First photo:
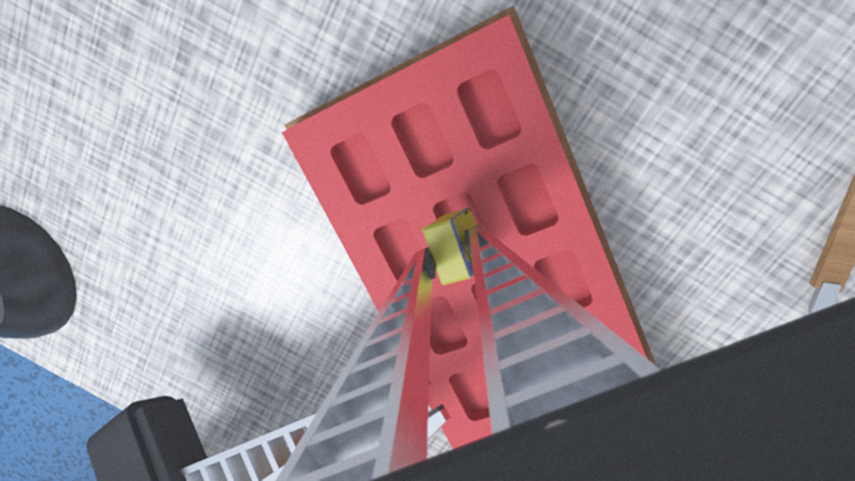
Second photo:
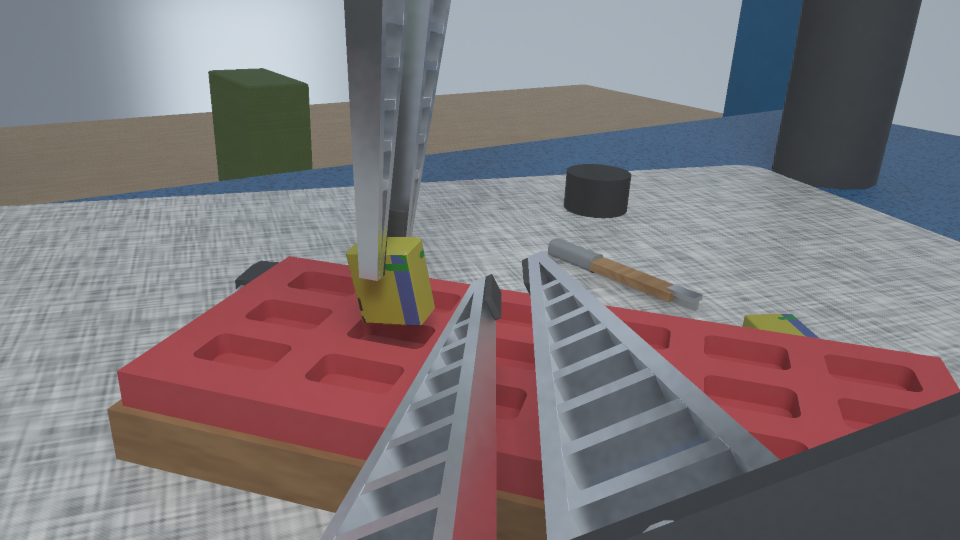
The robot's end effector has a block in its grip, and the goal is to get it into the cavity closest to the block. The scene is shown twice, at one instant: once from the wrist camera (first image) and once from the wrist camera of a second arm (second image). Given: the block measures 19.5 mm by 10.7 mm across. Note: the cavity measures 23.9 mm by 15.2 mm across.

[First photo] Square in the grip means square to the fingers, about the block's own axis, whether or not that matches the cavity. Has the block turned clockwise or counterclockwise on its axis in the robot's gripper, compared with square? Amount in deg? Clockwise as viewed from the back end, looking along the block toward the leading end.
clockwise, 6°

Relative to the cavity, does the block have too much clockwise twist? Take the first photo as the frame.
Yes.

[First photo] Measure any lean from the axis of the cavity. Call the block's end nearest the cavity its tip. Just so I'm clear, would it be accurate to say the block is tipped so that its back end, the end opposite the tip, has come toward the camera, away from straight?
Yes

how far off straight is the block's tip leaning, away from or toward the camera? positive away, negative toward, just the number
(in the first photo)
+4°

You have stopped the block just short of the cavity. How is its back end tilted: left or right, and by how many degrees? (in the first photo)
Left, 11°

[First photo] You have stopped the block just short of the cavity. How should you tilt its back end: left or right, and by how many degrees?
Right, 11°

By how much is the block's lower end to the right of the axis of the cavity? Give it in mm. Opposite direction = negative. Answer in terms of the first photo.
1.9

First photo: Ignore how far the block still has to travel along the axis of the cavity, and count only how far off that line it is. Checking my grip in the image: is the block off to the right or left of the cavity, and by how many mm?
Right, 1.9 mm

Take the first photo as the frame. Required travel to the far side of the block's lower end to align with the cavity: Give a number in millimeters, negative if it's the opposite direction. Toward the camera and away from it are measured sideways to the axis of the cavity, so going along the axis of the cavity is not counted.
-1.4

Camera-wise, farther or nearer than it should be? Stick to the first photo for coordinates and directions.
Farther
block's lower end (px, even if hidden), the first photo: (465, 236)
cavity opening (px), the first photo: (462, 227)
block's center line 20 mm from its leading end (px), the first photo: (449, 250)
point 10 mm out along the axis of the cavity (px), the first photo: (459, 236)
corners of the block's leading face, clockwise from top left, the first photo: (445, 216), (468, 209), (485, 256), (461, 263)
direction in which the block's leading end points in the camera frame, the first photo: [0.32, -0.23, 0.92]
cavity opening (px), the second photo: (391, 331)
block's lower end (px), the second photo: (399, 317)
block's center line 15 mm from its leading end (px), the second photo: (389, 271)
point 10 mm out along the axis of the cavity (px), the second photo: (391, 301)
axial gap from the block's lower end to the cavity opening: 5.1 mm
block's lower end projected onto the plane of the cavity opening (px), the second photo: (399, 332)
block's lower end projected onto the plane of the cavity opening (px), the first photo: (466, 232)
